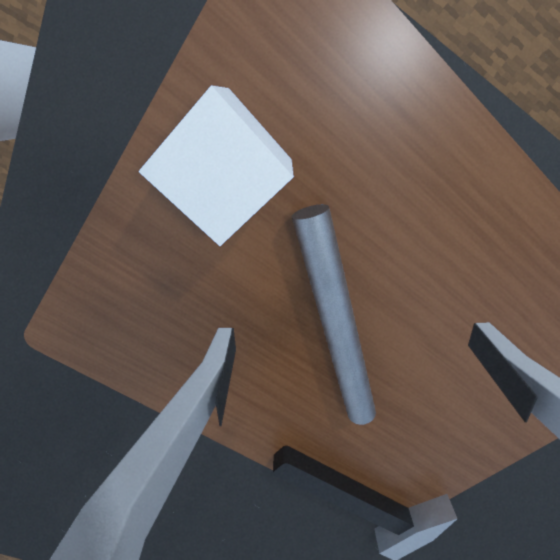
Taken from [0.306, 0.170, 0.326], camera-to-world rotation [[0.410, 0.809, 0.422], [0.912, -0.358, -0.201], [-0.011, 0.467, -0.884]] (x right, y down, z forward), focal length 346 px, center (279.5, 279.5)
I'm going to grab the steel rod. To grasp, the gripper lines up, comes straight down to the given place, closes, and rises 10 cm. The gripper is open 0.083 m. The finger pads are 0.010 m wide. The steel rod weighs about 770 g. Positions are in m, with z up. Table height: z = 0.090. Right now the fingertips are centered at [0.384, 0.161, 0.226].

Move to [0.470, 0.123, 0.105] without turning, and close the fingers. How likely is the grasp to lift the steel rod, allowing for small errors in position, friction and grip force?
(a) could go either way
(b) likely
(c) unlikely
a
